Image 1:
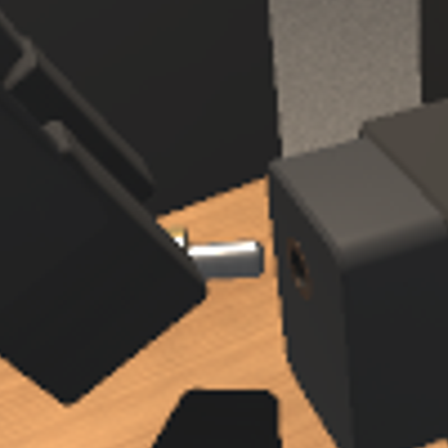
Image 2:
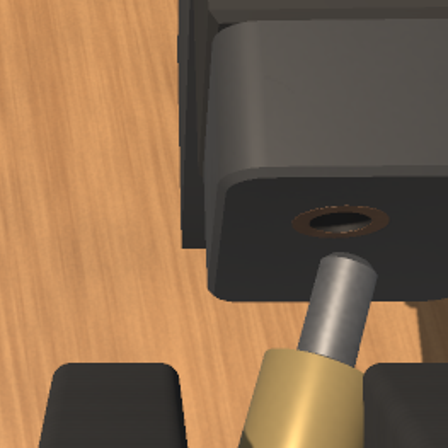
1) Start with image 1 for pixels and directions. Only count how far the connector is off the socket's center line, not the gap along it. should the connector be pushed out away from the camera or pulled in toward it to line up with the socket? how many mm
pushed out away from the camera, 2 mm
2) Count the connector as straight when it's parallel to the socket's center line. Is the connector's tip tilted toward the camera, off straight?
Yes.
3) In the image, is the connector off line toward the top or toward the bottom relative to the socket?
Toward the top
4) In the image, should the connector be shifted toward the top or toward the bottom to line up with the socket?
Toward the bottom
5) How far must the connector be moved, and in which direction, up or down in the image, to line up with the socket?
3 mm down
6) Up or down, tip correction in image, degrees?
Up 11°
